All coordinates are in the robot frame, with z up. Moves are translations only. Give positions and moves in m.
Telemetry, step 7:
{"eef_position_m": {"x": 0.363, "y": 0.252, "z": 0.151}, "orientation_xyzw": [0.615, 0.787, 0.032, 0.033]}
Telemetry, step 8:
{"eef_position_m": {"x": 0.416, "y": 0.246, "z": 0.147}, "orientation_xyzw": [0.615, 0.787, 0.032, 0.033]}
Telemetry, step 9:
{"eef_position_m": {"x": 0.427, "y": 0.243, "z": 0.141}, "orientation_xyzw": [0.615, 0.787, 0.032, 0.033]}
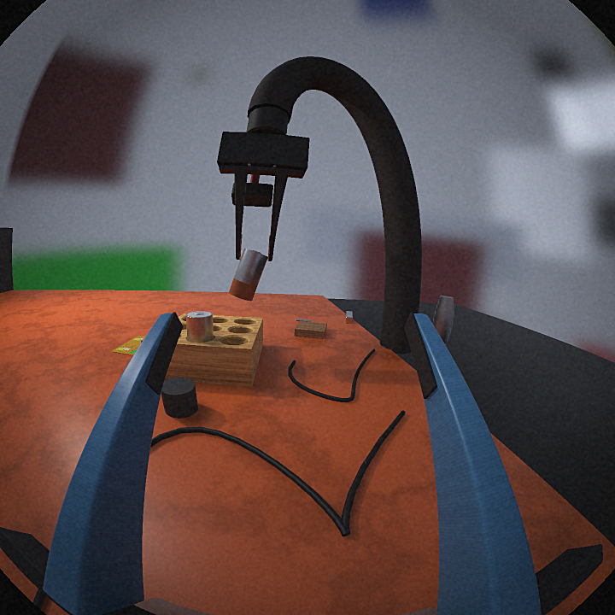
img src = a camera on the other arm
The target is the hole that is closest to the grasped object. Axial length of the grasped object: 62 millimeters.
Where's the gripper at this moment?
{"x": 0.427, "y": 0.243, "z": 0.141}

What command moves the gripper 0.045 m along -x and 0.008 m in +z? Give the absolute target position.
{"x": 0.382, "y": 0.243, "z": 0.149}

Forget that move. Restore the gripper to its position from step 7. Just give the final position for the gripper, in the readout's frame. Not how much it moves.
{"x": 0.363, "y": 0.252, "z": 0.151}
